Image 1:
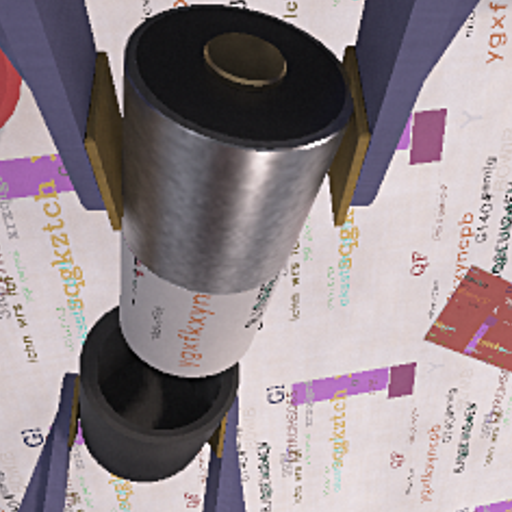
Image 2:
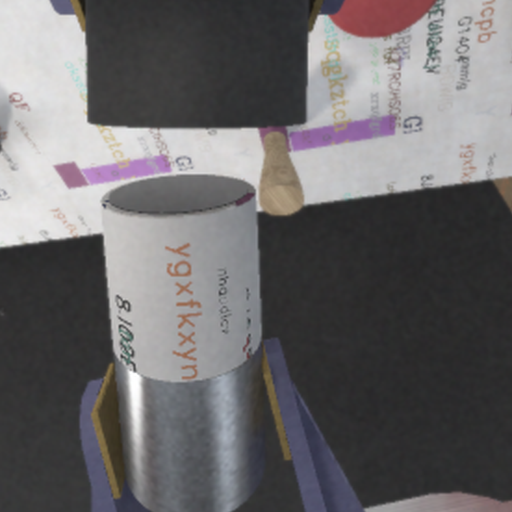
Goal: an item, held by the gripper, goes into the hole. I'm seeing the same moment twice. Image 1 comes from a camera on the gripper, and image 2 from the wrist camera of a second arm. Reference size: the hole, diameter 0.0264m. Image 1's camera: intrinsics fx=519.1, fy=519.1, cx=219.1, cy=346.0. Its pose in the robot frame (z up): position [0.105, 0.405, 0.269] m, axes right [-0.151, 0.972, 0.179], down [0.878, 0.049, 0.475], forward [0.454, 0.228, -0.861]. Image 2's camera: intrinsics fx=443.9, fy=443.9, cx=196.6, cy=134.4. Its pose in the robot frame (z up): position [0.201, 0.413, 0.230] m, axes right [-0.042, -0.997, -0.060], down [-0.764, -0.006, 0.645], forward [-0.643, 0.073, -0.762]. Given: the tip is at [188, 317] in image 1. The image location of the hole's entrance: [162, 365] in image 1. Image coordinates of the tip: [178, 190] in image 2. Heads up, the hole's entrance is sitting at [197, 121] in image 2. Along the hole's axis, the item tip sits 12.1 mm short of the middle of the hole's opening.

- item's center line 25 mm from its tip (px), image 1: [208, 226]
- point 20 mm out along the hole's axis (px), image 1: [177, 317]
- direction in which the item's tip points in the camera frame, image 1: [-0.17, 0.50, 0.85]
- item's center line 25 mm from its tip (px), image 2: [187, 327]
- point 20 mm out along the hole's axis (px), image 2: [197, 246]
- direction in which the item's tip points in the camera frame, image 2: [-0.06, -0.99, -0.14]
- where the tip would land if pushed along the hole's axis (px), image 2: [178, 119]
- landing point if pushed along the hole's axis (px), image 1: [178, 345]
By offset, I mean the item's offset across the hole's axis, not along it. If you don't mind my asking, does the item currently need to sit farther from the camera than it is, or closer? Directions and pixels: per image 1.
closer
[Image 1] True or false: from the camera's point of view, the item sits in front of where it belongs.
False
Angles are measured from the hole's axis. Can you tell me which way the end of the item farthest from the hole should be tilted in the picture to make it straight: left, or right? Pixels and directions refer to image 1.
Right
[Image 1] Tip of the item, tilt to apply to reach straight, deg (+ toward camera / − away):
-2°
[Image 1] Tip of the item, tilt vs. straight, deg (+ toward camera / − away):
2°
